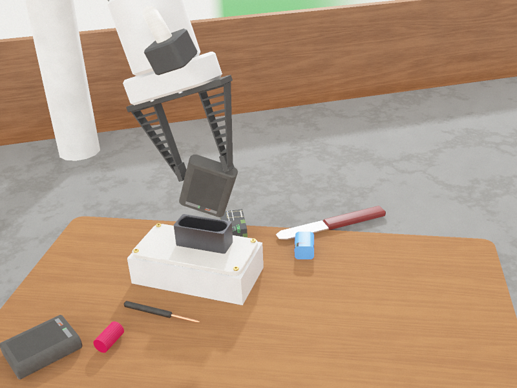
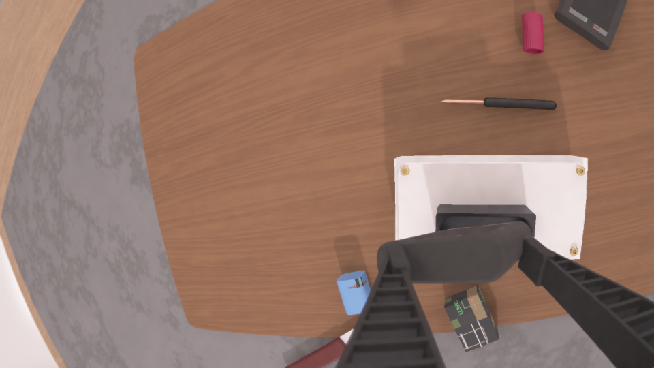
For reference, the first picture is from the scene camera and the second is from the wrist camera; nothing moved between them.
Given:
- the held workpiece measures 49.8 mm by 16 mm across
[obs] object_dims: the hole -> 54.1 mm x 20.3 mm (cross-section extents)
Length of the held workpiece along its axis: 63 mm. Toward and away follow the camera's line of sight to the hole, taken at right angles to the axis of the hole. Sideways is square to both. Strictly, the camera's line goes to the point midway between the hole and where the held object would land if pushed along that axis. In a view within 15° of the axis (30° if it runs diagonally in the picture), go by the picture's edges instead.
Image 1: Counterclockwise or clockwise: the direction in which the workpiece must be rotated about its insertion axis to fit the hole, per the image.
clockwise
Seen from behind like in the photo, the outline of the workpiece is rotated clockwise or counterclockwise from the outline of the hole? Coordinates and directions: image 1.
counterclockwise
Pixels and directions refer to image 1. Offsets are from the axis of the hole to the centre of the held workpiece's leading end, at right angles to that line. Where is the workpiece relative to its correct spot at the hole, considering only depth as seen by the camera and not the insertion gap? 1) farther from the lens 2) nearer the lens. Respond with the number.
2
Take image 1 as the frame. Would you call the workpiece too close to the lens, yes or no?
Yes
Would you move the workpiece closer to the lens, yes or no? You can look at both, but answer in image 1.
No
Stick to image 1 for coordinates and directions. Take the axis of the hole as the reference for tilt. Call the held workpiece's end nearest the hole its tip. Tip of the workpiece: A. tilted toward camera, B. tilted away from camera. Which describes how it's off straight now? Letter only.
B
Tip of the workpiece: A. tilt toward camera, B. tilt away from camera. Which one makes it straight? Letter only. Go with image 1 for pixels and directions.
A
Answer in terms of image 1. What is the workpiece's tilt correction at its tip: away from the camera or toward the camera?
The tip needs 18° toward the camera.
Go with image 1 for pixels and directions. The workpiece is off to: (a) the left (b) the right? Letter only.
b
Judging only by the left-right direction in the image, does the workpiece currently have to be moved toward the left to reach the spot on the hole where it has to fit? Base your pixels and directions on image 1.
Yes
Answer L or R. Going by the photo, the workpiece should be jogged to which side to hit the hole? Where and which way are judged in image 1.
L
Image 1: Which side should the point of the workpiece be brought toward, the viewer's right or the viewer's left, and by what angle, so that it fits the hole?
The viewer's right, 15°
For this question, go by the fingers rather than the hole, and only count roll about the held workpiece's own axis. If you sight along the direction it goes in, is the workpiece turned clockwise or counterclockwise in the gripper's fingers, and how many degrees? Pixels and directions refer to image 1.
Counterclockwise, 7 degrees
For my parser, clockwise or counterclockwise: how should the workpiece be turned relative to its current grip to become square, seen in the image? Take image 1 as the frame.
clockwise
